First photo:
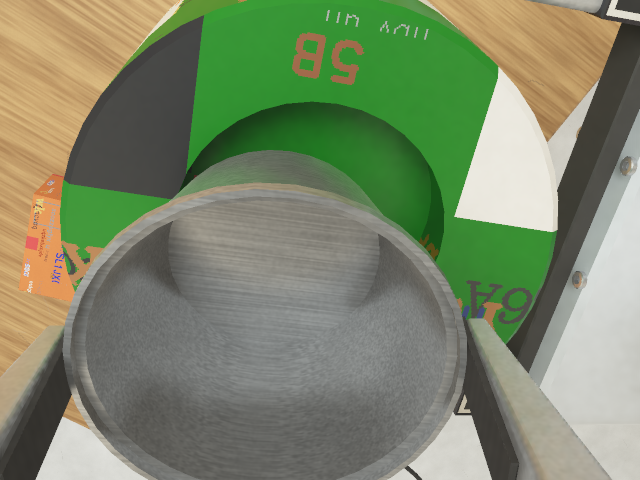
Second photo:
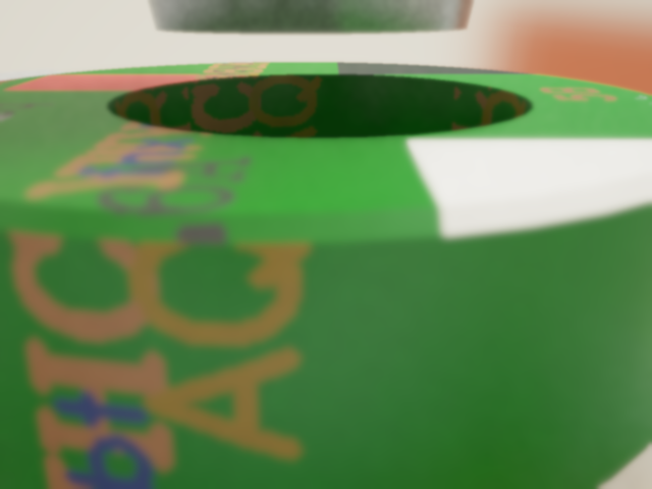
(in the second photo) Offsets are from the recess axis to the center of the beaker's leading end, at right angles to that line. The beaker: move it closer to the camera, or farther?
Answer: Closer

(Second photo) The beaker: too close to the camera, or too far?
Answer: Too far

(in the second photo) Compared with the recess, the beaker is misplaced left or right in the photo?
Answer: Left

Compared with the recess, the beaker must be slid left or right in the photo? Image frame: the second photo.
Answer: Right
